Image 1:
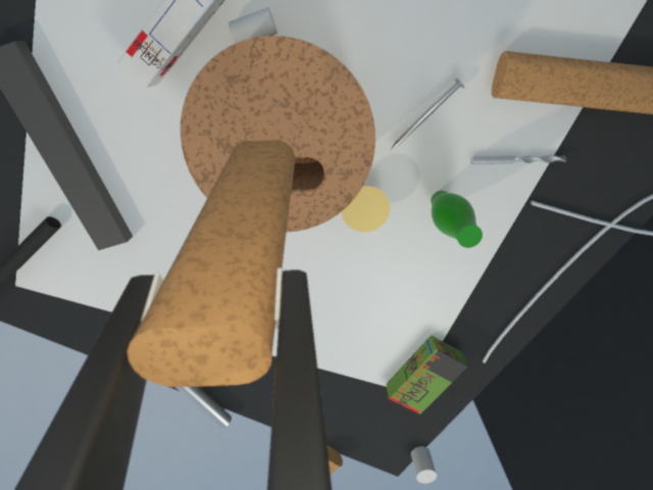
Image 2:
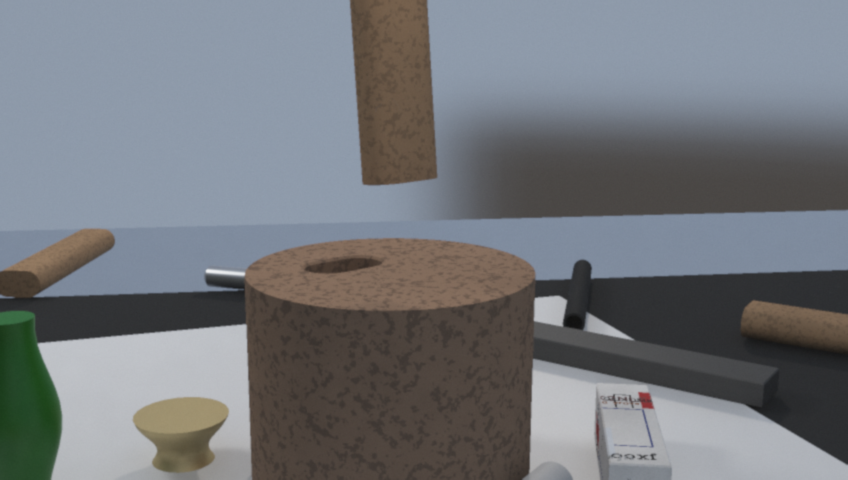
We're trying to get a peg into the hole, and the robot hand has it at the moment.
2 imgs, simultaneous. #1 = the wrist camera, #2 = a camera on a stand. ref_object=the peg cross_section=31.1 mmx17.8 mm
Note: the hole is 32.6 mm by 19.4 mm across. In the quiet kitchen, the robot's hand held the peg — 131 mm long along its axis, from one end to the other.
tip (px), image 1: (263, 158)
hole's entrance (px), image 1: (296, 174)
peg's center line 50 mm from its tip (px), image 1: (249, 201)
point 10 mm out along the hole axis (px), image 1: (295, 179)
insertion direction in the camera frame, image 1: [-0.03, -0.42, 0.91]
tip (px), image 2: (400, 180)
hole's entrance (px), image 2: (343, 264)
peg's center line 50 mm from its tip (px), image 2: (391, 45)
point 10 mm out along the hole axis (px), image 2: (343, 238)
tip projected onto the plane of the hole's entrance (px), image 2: (400, 267)
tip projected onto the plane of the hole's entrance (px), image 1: (270, 143)
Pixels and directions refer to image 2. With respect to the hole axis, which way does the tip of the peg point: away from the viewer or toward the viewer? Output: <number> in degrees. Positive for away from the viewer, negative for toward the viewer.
-4.1
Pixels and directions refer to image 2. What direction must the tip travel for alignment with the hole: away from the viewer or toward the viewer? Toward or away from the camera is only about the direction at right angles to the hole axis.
away
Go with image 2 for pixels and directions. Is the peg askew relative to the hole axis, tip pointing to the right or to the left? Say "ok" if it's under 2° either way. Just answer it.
right
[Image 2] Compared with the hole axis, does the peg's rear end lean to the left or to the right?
left
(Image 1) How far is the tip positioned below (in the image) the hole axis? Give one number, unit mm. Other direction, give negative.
-17.8
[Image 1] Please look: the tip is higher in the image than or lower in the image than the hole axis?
higher
